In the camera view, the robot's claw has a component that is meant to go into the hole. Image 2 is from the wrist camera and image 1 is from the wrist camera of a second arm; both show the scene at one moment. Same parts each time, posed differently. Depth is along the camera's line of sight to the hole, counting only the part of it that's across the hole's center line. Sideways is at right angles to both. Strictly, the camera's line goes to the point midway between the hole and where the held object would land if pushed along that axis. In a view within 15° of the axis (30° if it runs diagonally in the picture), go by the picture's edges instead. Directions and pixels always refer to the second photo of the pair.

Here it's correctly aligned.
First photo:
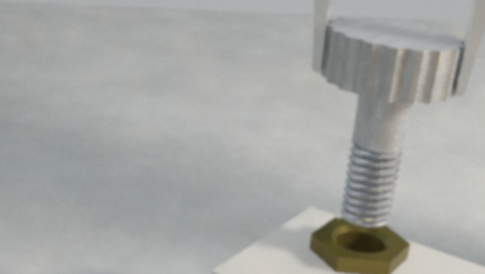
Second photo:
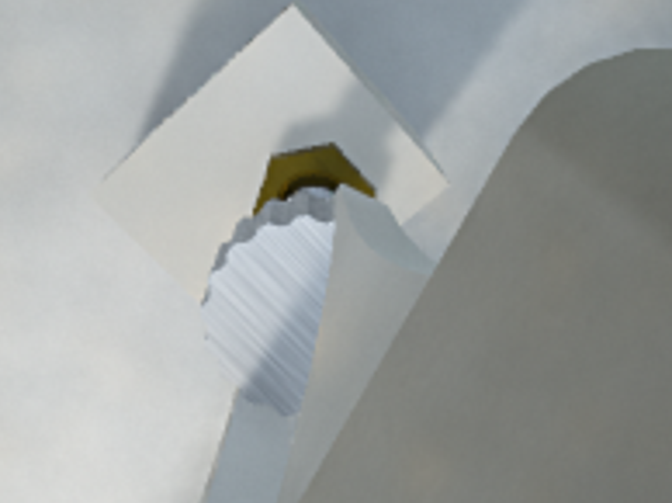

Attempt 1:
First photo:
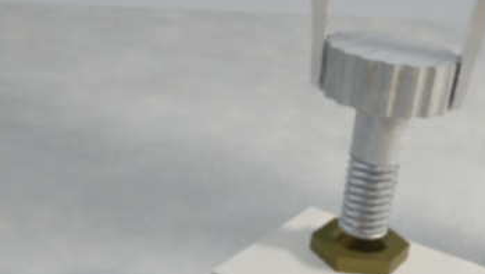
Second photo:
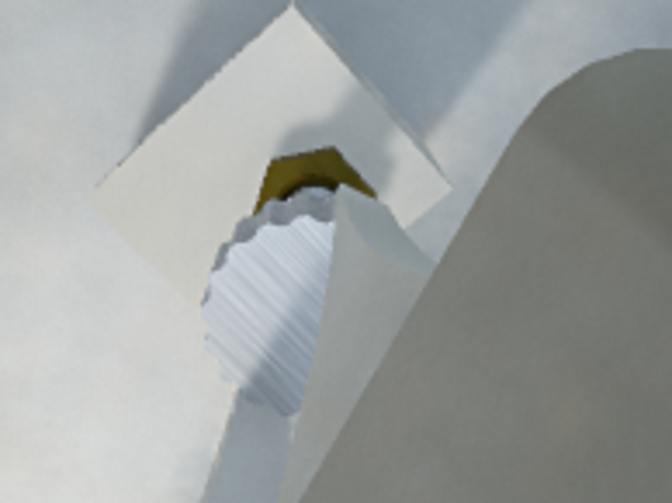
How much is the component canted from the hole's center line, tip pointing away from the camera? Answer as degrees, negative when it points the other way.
0

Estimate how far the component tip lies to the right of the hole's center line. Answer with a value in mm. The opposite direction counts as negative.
0.0
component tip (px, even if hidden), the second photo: [313, 216]

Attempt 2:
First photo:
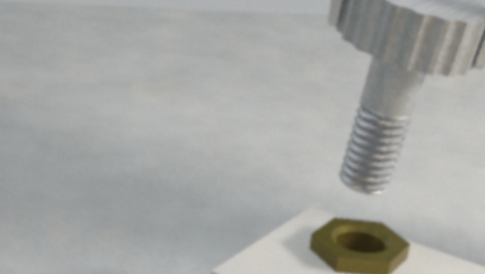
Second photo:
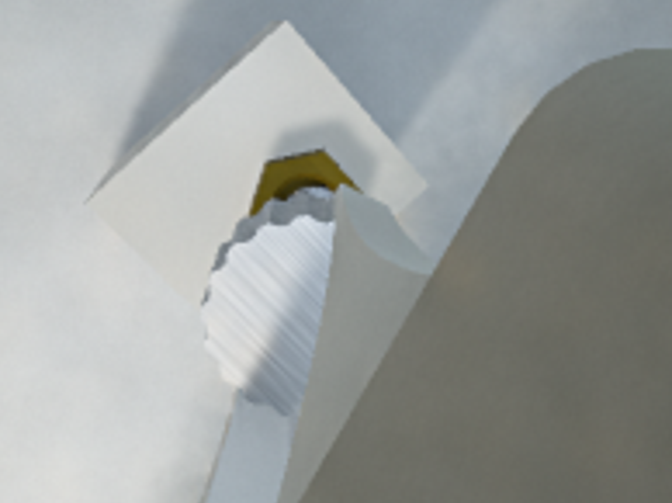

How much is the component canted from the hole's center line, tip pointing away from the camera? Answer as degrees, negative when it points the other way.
0
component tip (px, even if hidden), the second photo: [313, 216]

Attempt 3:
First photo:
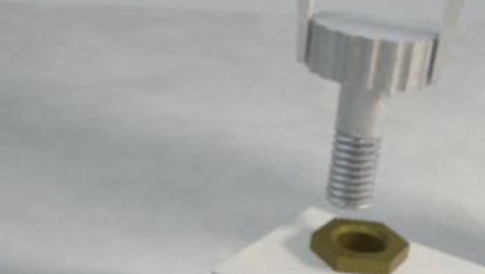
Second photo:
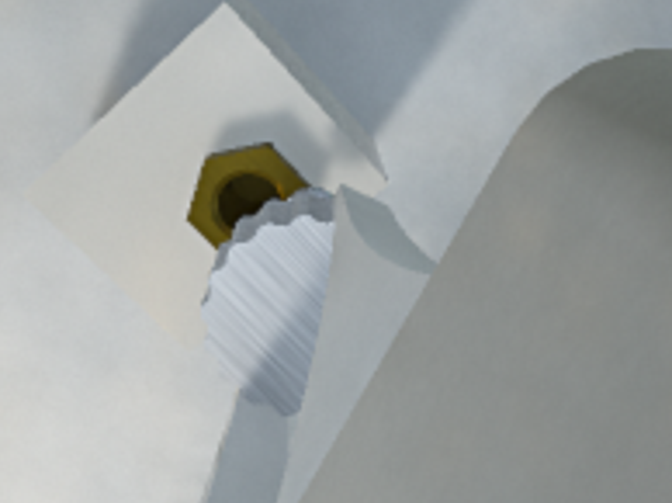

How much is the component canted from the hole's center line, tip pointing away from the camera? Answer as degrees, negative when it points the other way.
0

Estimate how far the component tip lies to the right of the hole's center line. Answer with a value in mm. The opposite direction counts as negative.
19.9
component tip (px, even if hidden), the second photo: [312, 217]

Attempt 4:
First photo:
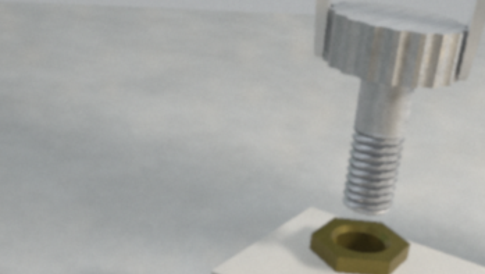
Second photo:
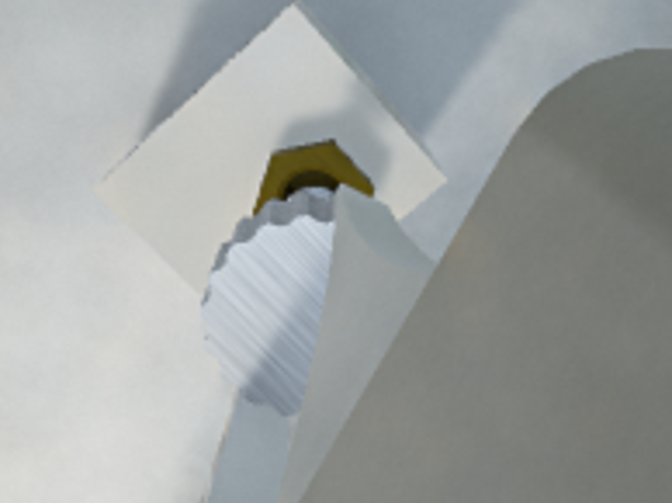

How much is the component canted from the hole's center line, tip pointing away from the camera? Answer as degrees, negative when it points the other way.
0

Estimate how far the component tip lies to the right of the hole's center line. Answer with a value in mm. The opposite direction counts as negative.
0.1
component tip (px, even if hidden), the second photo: [313, 216]

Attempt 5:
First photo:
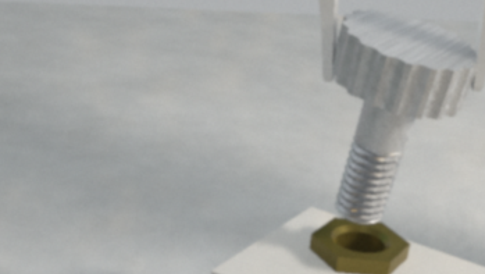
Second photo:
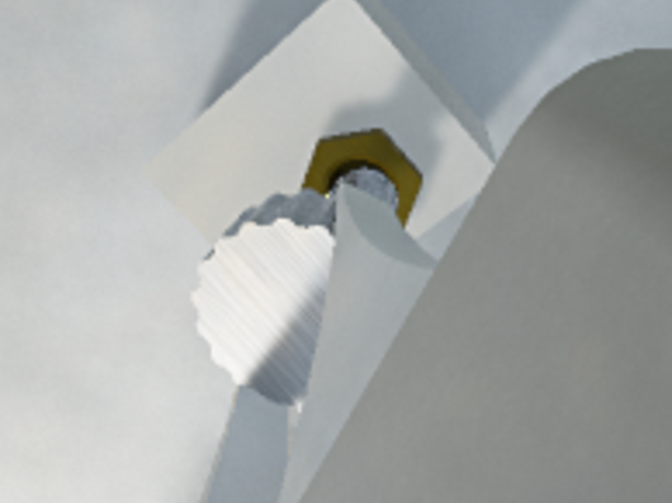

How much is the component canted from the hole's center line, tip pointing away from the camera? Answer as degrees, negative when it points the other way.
-5

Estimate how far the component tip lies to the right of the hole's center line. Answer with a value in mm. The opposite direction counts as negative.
2.7
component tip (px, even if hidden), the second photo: [366, 198]
